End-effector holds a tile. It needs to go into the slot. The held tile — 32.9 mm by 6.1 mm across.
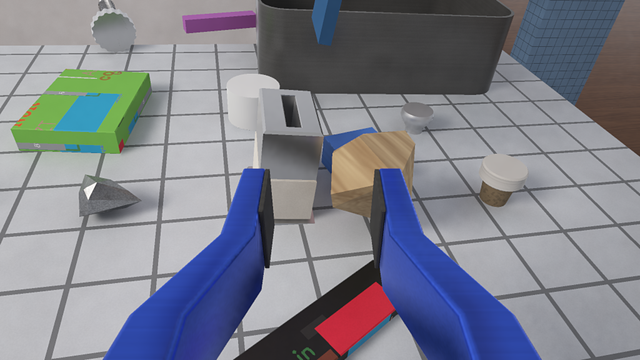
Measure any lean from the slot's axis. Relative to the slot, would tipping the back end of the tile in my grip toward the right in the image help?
No
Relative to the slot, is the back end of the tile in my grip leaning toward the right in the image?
Yes
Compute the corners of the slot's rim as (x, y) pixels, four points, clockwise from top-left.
(281, 94), (295, 95), (301, 127), (286, 126)
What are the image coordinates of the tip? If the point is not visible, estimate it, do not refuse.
(320, 31)
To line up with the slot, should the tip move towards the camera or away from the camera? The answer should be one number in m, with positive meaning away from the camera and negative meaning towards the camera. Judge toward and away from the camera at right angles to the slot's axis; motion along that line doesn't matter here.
-0.0039
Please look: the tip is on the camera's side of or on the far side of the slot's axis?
far side
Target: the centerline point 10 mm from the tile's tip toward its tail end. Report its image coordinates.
(325, 11)
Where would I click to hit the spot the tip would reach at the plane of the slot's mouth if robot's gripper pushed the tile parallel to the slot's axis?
(308, 109)
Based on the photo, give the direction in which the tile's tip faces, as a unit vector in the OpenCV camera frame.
[-0.22, 0.75, 0.62]
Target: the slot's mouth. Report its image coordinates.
(291, 110)
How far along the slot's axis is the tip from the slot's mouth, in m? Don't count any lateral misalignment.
0.0448 m
